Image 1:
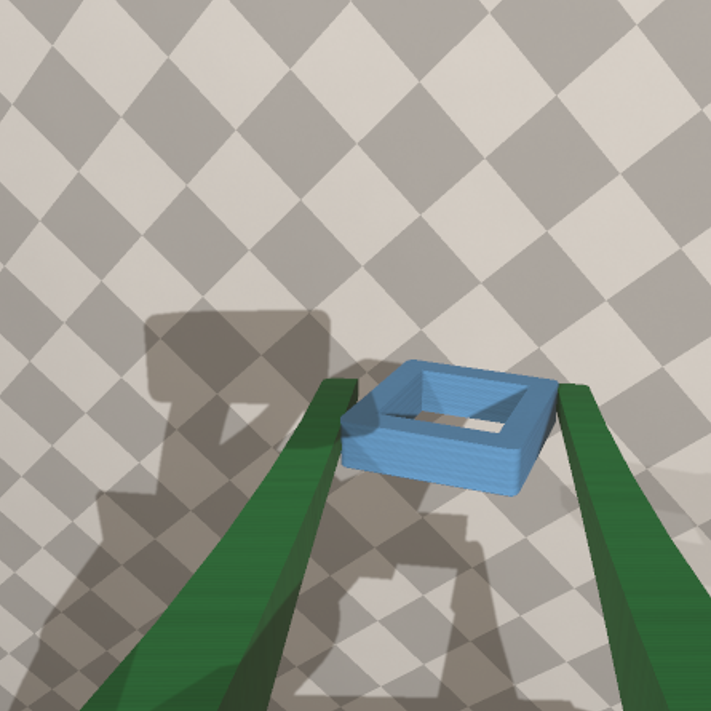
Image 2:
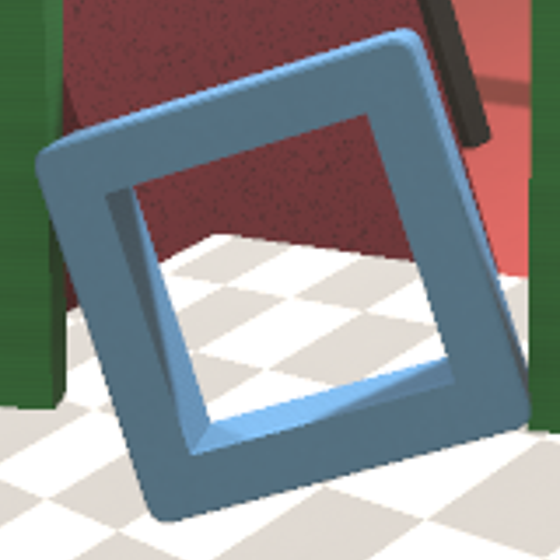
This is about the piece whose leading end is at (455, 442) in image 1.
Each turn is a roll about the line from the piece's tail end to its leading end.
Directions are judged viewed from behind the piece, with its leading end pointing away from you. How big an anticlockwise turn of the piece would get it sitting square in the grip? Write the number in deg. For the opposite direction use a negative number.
18

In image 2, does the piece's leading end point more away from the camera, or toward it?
toward

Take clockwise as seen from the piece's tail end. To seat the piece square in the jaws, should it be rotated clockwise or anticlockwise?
anticlockwise

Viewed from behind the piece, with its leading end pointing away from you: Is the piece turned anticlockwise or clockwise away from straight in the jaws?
clockwise

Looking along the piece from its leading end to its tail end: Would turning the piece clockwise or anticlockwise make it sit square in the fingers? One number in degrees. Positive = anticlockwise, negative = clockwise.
-18
